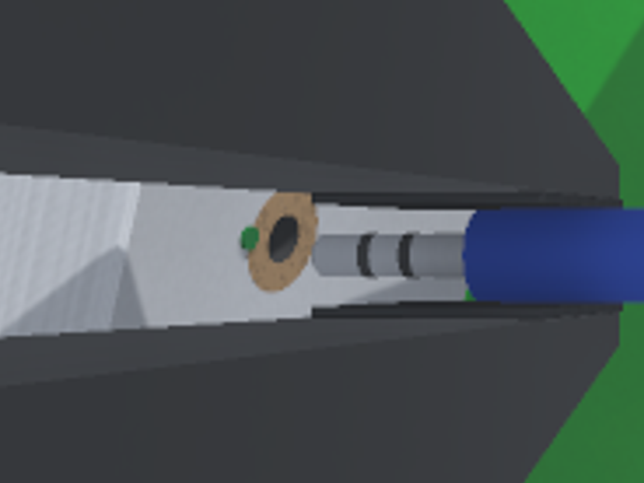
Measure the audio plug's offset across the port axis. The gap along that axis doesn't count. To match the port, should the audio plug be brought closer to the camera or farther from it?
Farther

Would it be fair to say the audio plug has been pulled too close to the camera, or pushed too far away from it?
pulled

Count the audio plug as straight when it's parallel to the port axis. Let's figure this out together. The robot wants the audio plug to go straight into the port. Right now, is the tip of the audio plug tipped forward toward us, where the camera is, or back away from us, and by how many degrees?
Forward toward us, 4 degrees.

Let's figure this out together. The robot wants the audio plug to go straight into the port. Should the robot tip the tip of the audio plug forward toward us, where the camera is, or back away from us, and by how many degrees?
Back away from us, 4 degrees.

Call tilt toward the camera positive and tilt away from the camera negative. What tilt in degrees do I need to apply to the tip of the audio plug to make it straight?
-4°

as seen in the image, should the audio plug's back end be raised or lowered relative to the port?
it should be lowered.

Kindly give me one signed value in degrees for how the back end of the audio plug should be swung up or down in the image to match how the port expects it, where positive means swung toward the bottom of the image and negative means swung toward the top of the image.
+15°

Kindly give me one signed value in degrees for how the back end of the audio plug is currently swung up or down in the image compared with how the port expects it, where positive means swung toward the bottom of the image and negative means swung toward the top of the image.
-15°
